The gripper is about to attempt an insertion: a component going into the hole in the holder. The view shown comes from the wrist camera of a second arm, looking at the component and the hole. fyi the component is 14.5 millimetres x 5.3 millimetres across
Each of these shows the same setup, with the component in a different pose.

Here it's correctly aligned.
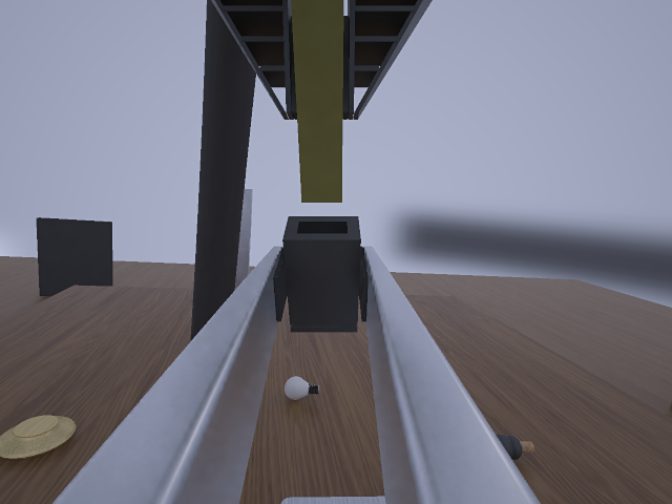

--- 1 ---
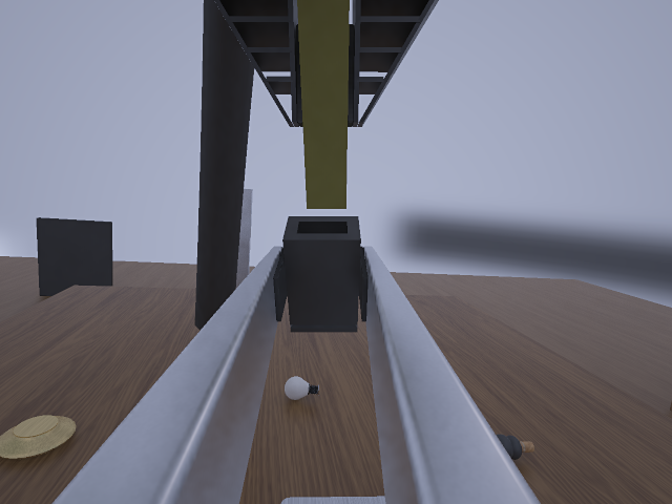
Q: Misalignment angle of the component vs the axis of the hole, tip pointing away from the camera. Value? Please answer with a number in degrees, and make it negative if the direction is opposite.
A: 0
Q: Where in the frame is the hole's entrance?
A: (322, 227)

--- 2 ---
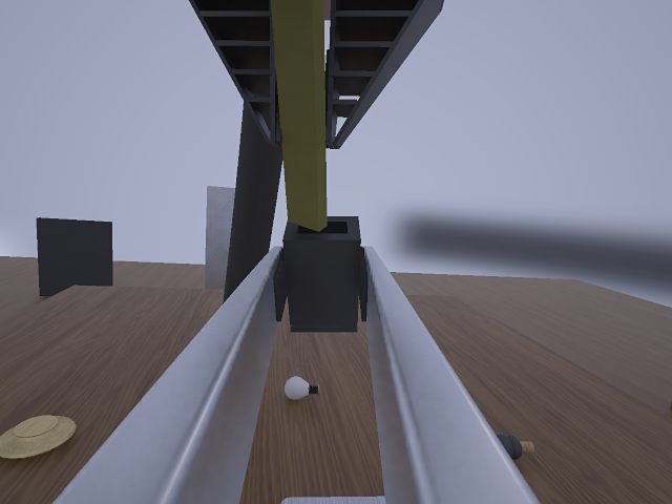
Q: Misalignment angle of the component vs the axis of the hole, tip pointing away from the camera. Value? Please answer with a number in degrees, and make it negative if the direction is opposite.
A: 1
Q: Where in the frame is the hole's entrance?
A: (322, 227)

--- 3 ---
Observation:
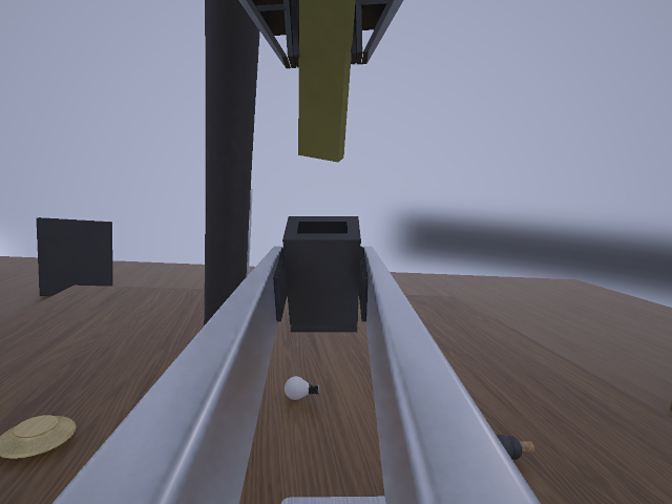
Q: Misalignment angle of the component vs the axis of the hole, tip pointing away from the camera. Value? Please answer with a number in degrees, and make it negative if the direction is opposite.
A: 0
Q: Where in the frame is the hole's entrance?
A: (322, 227)

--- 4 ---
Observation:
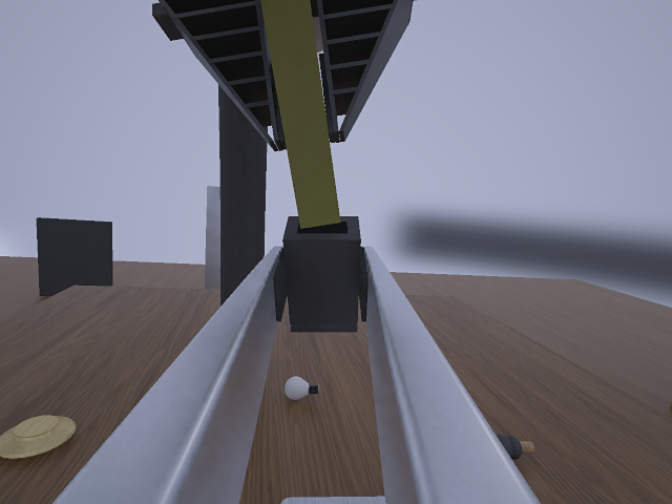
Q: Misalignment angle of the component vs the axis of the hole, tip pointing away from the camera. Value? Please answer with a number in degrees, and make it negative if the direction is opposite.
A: -13
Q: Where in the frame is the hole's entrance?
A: (322, 227)

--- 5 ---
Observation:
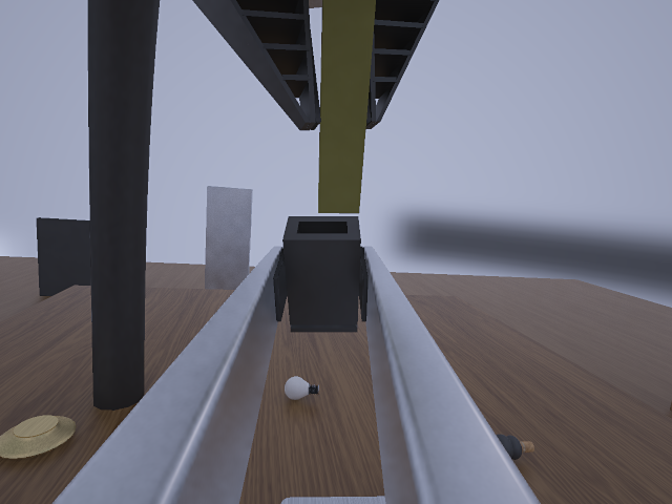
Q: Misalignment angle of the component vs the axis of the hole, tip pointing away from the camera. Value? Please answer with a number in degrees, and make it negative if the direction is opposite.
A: -3
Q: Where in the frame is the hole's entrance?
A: (322, 227)

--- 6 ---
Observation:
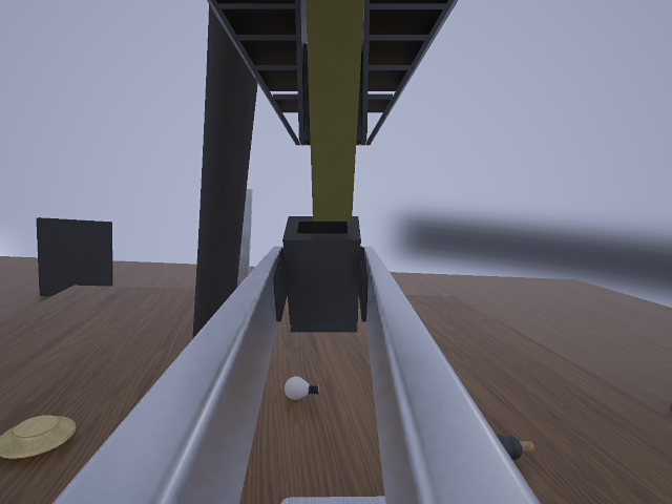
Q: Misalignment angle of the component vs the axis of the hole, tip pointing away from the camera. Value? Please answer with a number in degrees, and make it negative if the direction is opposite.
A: 11
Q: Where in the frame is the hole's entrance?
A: (322, 227)

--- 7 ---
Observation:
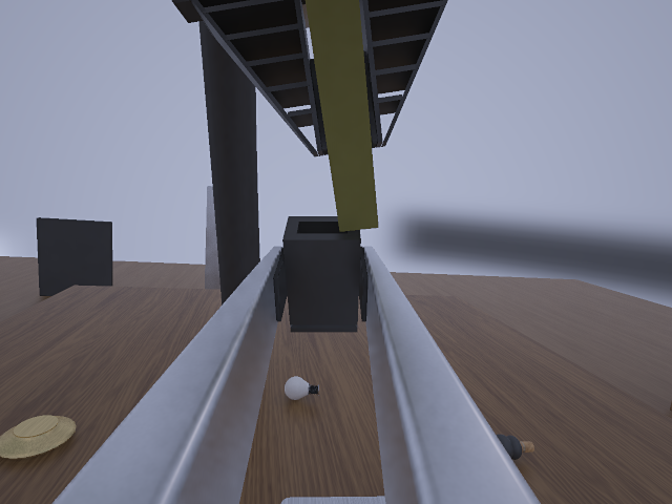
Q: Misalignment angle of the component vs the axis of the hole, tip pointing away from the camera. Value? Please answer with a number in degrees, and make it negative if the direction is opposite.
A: 0
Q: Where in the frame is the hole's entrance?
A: (322, 227)
